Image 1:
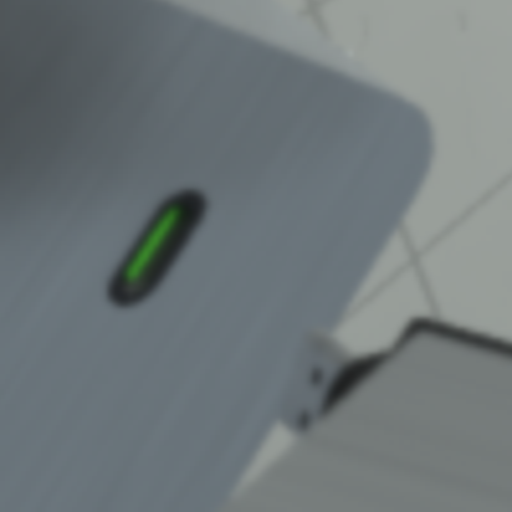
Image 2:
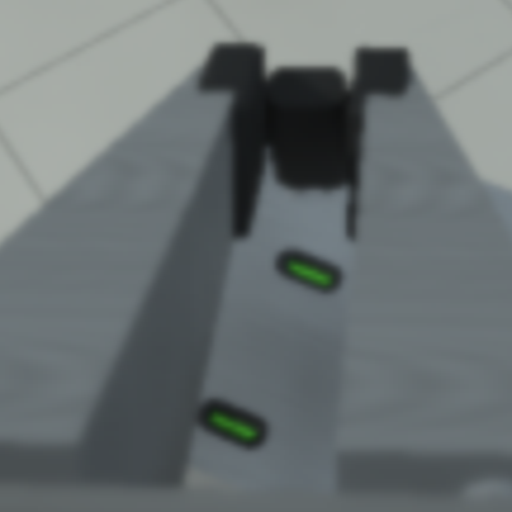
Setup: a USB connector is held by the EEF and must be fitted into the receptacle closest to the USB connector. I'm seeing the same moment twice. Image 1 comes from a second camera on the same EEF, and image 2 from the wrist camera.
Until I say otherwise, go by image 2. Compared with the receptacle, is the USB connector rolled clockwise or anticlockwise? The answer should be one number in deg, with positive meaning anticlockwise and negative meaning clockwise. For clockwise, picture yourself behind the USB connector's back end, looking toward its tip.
21.7
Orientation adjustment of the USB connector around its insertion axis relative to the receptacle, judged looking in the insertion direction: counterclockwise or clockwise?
clockwise
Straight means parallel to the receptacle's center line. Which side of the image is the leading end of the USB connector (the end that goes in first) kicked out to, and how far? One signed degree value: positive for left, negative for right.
-2.1°
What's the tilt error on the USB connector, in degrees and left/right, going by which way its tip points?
2.1° right
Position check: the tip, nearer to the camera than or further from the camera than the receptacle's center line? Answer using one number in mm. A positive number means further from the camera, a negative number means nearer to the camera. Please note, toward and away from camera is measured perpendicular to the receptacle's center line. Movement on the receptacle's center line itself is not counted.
2.7
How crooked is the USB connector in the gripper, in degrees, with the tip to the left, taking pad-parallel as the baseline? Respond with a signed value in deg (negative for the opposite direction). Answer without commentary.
-0.5
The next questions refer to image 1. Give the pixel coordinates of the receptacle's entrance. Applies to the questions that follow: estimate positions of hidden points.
(158, 247)
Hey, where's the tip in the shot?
(300, 373)
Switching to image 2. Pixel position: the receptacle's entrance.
(308, 270)
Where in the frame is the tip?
(316, 194)
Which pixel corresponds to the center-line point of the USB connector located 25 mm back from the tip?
(308, 99)
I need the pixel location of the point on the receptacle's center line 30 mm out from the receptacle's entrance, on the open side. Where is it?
(306, 176)
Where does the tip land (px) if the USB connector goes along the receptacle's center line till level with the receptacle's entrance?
(317, 254)
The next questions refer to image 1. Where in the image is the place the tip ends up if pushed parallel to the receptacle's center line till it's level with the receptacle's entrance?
(183, 254)
